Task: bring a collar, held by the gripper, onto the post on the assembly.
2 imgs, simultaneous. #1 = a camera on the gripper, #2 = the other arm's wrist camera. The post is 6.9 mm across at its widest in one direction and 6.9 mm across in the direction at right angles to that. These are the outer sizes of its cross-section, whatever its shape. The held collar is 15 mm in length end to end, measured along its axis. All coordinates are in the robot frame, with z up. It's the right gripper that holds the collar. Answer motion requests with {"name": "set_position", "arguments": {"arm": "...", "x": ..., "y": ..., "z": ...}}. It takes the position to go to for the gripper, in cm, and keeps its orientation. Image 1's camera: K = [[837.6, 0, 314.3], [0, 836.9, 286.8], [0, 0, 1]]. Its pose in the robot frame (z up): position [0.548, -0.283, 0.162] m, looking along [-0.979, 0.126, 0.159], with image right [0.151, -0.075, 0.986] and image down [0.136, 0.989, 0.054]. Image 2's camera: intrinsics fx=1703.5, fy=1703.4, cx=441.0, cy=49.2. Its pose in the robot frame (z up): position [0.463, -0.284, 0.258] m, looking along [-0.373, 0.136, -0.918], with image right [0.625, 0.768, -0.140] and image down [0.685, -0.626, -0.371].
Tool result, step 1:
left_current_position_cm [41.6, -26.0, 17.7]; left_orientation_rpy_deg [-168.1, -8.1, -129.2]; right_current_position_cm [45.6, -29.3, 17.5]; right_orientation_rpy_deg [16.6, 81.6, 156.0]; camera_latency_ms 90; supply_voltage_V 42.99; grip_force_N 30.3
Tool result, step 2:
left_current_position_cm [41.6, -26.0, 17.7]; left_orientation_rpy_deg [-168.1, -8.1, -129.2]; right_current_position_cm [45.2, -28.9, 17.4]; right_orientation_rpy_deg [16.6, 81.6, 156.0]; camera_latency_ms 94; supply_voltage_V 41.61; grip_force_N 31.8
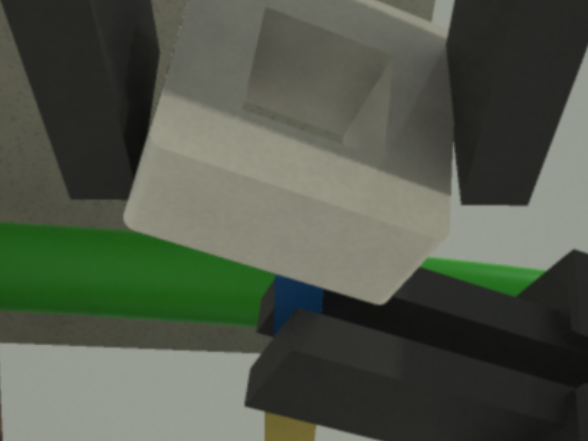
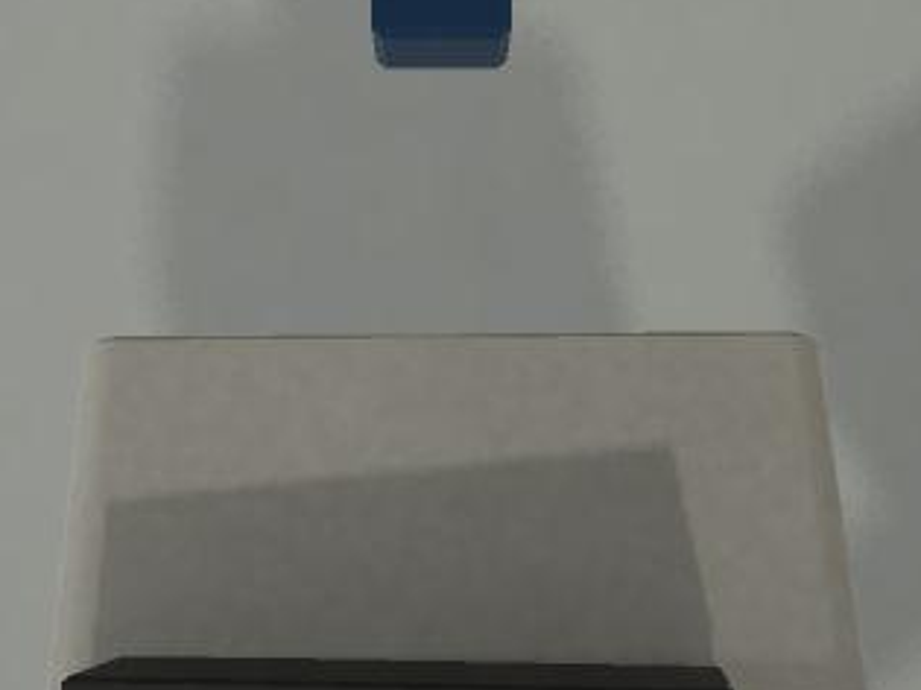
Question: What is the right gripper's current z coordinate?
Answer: 17.4
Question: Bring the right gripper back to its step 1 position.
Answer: {"name": "set_position", "arguments": {"arm": "right", "x": 45.6, "y": -29.3, "z": 17.5}}
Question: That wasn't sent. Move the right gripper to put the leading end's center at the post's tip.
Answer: {"name": "set_position", "arguments": {"arm": "right", "x": 43.7, "y": -27.6, "z": 18.0}}
